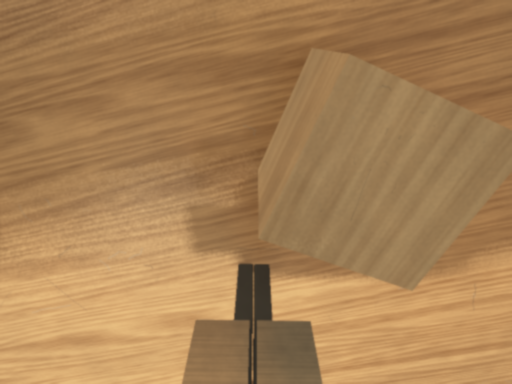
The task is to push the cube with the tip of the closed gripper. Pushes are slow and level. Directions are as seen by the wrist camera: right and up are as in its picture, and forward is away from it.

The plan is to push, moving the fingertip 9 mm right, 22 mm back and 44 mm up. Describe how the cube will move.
It slides, and turns clockwise by about 20° (seen from above).
